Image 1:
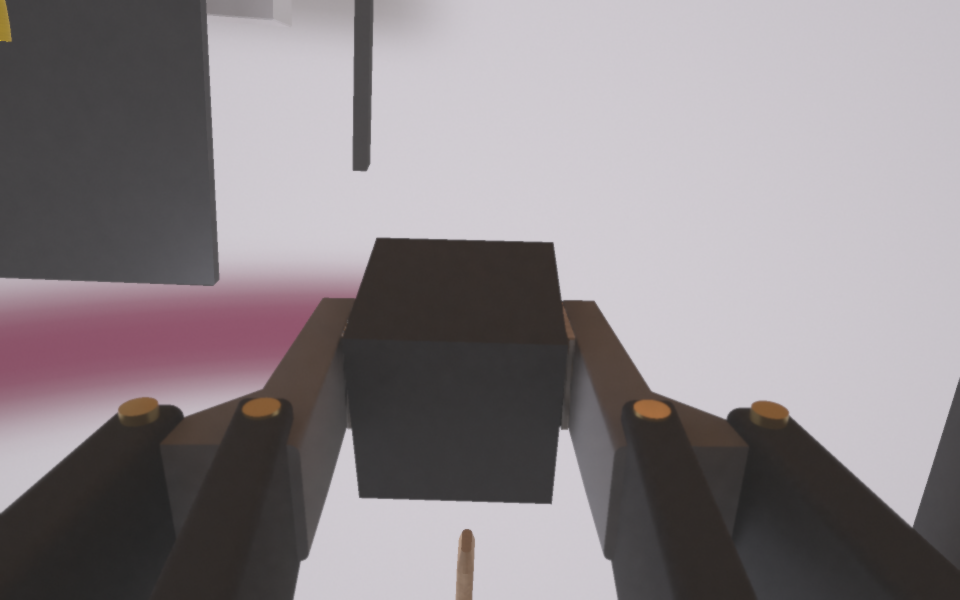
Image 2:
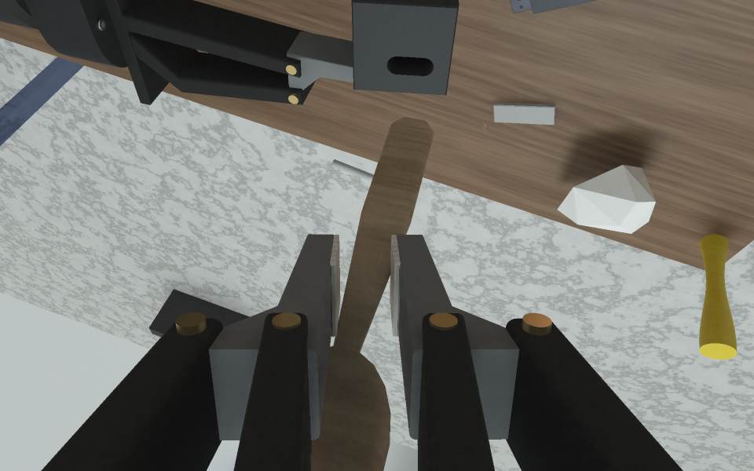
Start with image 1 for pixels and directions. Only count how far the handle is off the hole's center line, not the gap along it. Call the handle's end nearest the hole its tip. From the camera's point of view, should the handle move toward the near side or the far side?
Toward the near side.

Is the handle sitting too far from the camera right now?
Yes

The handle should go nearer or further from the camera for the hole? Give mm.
Nearer, 2.0 mm.

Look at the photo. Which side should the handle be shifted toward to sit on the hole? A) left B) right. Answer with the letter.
A

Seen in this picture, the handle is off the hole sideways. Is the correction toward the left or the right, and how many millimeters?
Toward the left, 7.2 mm

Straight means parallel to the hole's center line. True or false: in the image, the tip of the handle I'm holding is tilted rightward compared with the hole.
True

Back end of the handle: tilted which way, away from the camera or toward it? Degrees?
Toward the camera, 9°
